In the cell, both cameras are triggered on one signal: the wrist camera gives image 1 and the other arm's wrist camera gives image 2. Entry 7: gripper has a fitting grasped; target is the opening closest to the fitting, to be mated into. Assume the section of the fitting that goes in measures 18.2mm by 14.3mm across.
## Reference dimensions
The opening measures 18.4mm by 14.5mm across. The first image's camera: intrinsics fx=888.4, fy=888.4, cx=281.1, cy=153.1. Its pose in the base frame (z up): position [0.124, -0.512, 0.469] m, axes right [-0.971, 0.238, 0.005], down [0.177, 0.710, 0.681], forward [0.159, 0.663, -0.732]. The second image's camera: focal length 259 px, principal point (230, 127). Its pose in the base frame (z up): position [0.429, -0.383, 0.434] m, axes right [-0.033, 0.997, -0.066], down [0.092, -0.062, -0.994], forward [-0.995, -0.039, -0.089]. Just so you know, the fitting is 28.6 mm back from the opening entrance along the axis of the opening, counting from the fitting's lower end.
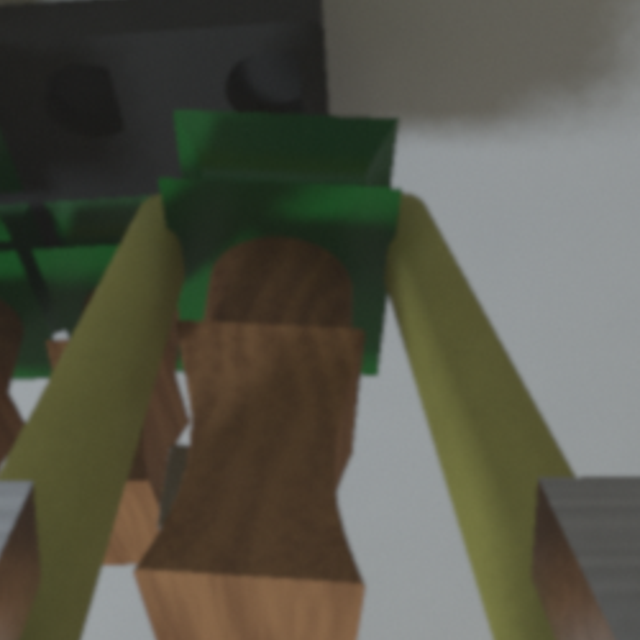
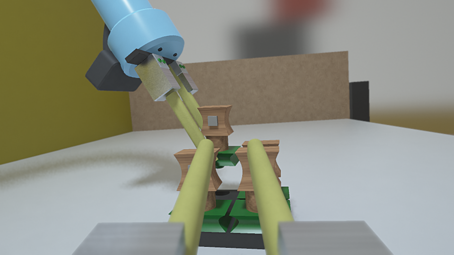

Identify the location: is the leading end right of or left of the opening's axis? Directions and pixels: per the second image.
Left

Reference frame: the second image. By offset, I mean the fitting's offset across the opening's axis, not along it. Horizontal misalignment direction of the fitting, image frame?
left

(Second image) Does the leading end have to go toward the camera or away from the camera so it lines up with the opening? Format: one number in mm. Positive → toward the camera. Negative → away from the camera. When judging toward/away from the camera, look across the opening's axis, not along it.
3.1

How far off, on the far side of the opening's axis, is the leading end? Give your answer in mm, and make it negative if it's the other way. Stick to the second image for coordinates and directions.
3.1

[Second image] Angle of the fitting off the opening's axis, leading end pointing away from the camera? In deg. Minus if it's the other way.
4

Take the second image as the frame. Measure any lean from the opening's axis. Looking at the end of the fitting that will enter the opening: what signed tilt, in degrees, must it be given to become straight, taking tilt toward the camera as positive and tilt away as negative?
4°

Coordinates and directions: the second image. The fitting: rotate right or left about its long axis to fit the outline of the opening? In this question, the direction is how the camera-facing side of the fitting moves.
Right

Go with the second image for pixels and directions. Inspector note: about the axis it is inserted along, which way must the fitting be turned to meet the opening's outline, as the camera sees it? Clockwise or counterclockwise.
counterclockwise
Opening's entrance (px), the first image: (273, 89)
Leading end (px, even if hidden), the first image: (288, 188)
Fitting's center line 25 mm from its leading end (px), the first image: (278, 314)
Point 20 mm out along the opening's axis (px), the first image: (273, 161)
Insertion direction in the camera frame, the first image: [0.00, -0.68, 0.73]
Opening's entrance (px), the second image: (221, 192)
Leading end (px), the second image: (218, 167)
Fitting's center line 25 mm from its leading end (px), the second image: (217, 145)
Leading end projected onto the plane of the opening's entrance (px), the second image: (220, 191)
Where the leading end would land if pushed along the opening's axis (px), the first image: (287, 81)
